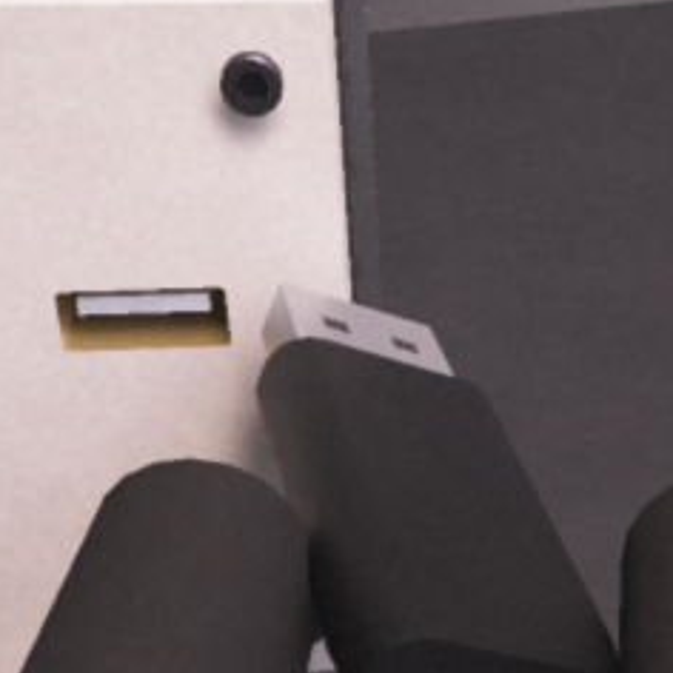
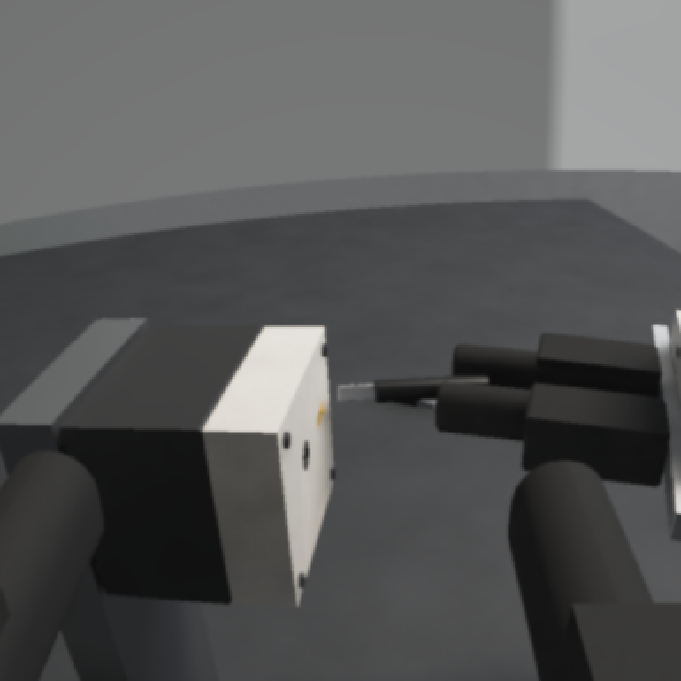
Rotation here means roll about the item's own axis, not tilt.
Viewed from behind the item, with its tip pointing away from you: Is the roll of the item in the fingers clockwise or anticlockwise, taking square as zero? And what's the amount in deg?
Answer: Clockwise, 24.1°

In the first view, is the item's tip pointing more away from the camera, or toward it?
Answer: Away

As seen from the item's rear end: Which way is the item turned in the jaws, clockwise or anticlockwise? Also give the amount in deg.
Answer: Clockwise, 24.1°

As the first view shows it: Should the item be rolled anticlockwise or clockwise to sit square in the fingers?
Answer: Anticlockwise
